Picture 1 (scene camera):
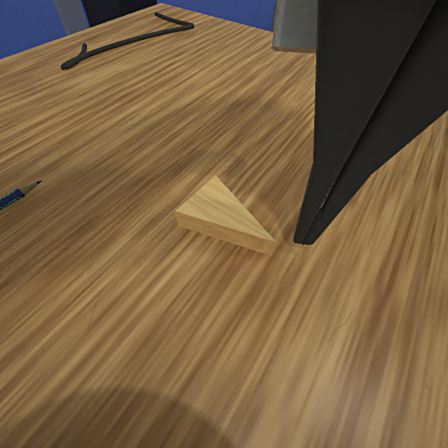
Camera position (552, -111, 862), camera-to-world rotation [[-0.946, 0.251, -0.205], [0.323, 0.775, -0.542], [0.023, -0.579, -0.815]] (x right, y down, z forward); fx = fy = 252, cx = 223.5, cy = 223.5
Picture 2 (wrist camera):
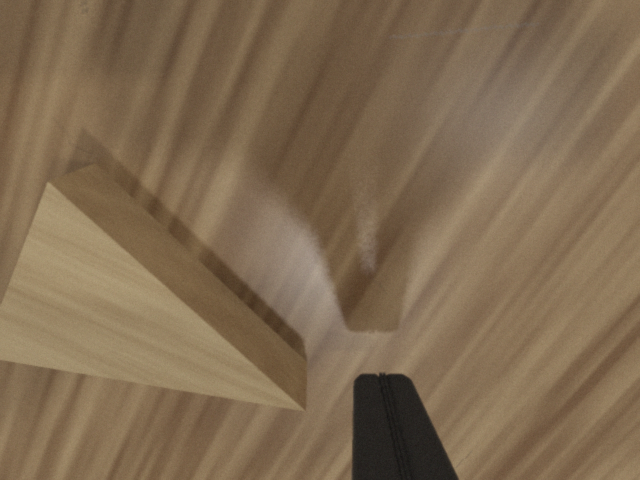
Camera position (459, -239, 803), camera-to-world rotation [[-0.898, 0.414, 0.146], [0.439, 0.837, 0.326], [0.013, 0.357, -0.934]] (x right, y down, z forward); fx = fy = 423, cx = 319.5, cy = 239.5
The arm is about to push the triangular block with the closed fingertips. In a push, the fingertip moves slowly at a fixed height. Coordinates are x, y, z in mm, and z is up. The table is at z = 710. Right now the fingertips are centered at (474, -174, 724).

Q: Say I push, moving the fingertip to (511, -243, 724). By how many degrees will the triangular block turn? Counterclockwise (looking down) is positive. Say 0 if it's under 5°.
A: 9
